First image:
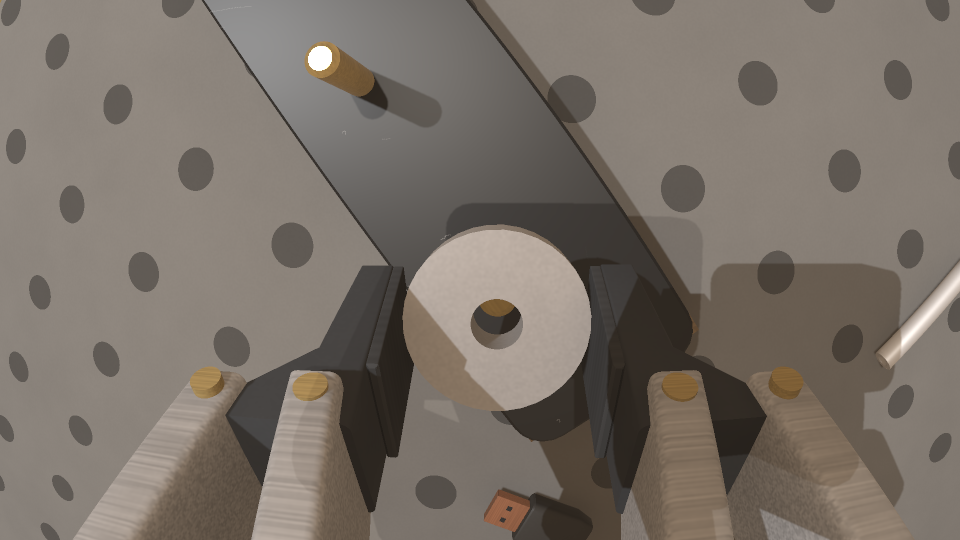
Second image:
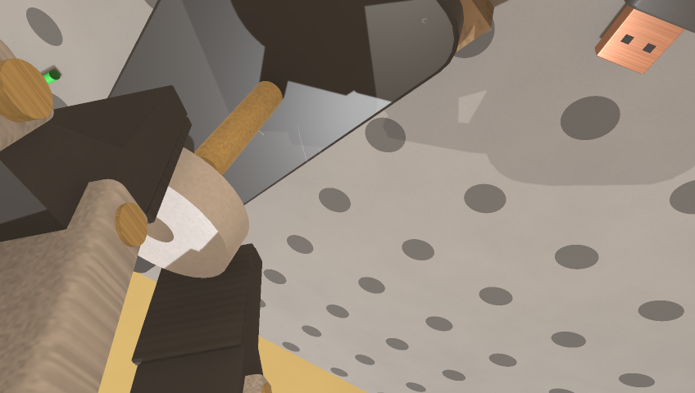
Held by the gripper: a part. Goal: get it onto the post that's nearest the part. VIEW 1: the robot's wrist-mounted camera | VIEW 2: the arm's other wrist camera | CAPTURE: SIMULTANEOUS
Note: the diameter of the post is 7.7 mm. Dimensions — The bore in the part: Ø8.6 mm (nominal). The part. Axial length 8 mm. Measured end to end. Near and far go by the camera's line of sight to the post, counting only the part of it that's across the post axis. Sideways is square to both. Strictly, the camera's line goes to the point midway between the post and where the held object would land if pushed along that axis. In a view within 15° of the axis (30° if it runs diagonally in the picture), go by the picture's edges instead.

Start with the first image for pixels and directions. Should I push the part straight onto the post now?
Yes. It's lined up and straight, so guide it straight on.
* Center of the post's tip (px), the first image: [497, 299]
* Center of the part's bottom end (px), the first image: [497, 311]
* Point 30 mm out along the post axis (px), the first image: [495, 348]
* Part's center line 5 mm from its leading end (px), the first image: [497, 319]
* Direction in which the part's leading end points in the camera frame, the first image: [0.04, -0.18, 0.98]
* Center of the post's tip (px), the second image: [206, 166]
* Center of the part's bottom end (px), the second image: [179, 196]
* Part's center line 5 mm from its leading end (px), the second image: [163, 214]
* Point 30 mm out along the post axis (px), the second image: [109, 277]
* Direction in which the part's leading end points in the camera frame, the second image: [0.30, -0.68, 0.67]
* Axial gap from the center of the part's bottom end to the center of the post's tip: 10.0 mm
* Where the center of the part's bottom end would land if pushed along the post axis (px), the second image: [205, 166]
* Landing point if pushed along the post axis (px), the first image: [497, 298]
